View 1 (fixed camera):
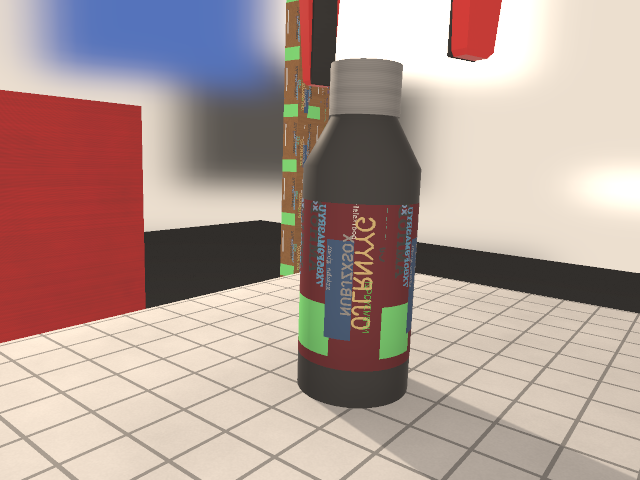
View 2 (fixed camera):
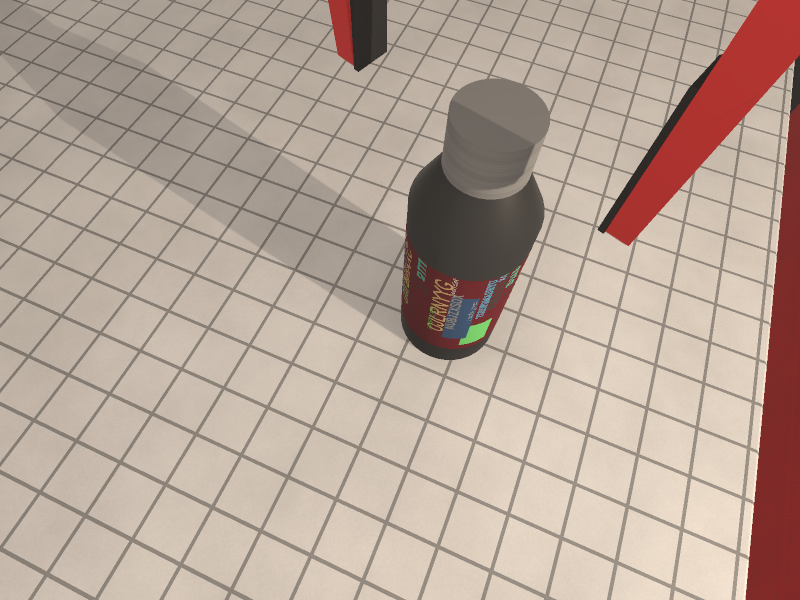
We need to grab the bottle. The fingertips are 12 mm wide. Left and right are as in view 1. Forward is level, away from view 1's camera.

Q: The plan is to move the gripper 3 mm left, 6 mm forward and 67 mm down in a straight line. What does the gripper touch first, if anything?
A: Nothing
